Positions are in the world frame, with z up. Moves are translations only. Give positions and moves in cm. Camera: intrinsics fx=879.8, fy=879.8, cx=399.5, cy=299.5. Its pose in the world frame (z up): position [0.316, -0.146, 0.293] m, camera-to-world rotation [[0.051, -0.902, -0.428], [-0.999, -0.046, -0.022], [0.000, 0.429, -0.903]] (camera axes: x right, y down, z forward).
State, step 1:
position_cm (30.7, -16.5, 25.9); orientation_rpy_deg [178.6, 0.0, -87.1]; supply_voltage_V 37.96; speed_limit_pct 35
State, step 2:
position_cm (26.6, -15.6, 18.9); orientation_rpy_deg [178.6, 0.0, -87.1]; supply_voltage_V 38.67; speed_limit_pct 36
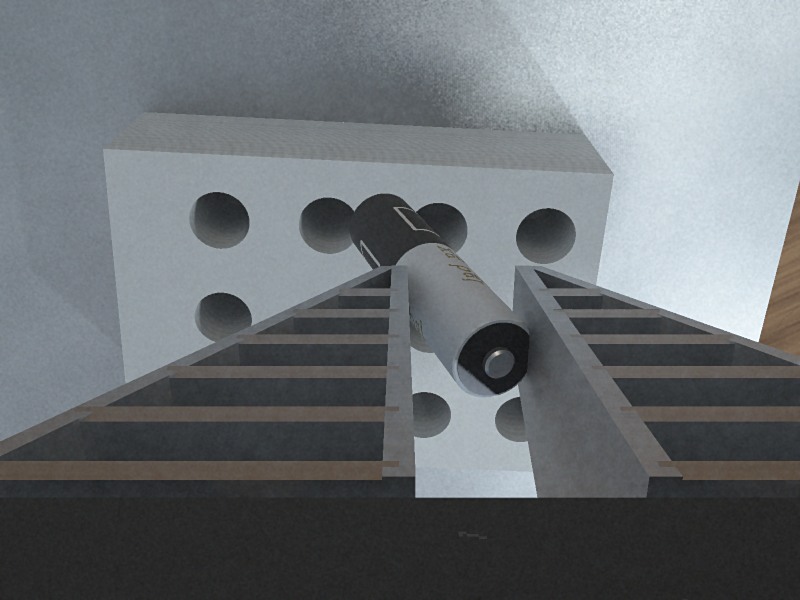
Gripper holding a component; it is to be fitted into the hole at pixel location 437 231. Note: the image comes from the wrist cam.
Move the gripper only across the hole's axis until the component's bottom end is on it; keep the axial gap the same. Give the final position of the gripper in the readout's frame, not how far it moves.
(25.7, -16.6, 18.9)

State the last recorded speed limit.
36%

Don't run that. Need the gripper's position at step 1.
(30.7, -16.5, 25.9)

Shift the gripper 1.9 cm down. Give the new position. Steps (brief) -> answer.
Now at (26.6, -15.6, 18.9)
Move by (0.0, 0.0, -1.9)
x: 26.6 + 0.0 = 26.6
y: -15.6 + 0.0 = -15.6
z: 18.9 - 1.9 = 17.0
Answer: (26.6, -15.6, 17.0)
